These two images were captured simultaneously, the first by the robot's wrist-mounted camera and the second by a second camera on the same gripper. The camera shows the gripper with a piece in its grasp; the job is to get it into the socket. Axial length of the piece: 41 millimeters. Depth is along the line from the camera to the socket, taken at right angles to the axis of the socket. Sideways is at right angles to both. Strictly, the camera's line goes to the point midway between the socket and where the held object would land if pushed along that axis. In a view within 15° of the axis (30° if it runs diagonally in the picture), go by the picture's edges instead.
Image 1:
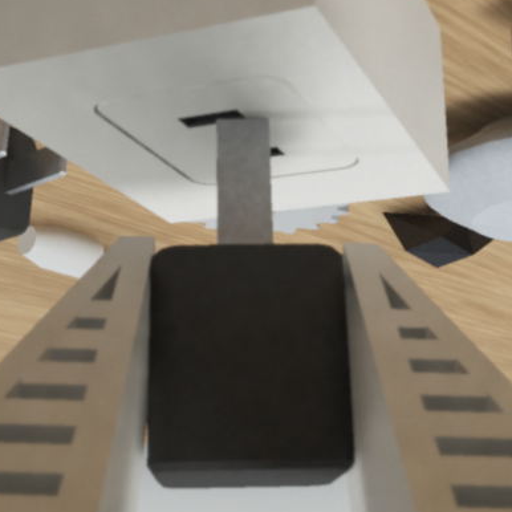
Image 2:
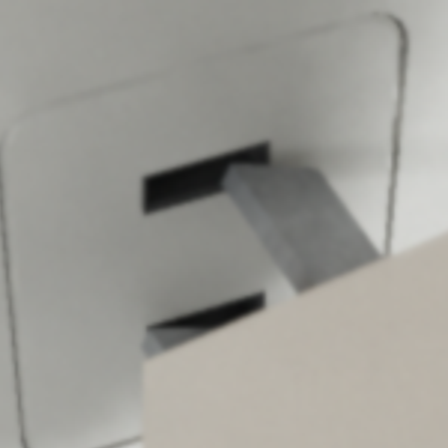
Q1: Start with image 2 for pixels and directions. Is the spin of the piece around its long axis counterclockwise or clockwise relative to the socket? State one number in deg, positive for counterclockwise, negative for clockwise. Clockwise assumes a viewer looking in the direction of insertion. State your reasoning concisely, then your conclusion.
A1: Across its tip, its midline runs from (180, 342) to (272, 162)
Matched to the socket, that would run from (224, 334) to (226, 169)
So it's rolled about 25° clockwise
So: -25

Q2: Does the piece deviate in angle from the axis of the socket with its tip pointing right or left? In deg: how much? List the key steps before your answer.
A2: Tip at (225, 255)
10 mm back along its center line: (300, 368)
If it were straight, that would be at (292, 370)
The difference has a component of 8.0 px right
At about 17.52 px/mm, that's 8.0 / 17.52 = 0.5 mm
Its tail end leans asin(0.5 / 10) = 3° that way, so its tip points left
So: left, 3 degrees
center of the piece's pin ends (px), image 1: (241, 139)
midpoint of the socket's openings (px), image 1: (233, 137)
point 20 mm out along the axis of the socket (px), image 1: (229, 293)
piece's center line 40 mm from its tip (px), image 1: (248, 474)
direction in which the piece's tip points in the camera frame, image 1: [-0.02, -0.92, 0.40]
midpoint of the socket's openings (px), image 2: (206, 254)
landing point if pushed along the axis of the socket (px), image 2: (222, 250)
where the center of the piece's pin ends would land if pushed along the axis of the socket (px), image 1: (241, 136)

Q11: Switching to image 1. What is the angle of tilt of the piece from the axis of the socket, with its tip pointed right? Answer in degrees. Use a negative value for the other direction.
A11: -3

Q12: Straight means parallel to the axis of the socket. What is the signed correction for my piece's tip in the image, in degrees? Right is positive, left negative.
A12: 3°
